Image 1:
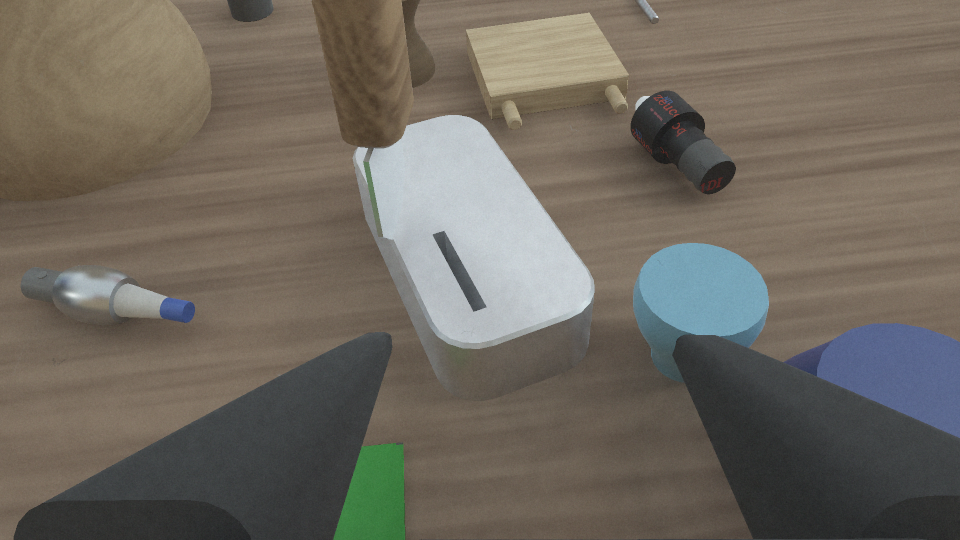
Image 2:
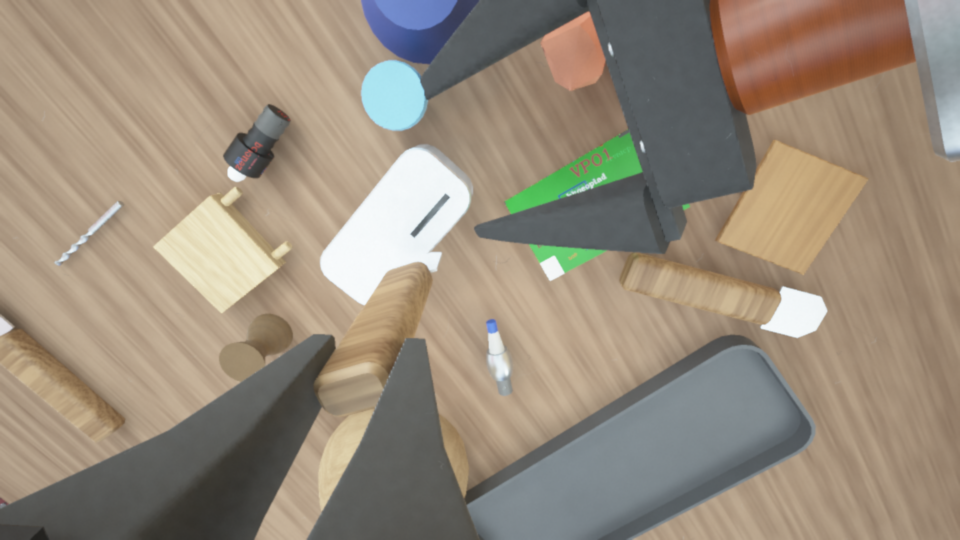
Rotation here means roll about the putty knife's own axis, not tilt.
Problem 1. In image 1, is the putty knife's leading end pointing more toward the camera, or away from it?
away

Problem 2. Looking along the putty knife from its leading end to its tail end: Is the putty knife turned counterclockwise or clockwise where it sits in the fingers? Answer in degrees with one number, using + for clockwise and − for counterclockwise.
20.2

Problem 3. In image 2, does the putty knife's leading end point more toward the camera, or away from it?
away

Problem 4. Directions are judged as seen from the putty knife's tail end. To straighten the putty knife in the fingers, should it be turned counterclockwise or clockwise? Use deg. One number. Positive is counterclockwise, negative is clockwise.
-20.2

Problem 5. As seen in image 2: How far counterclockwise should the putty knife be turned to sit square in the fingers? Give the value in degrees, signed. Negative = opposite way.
-20.2

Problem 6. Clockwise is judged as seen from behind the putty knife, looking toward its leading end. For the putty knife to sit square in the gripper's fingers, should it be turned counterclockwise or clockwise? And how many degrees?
clockwise, 20.2°
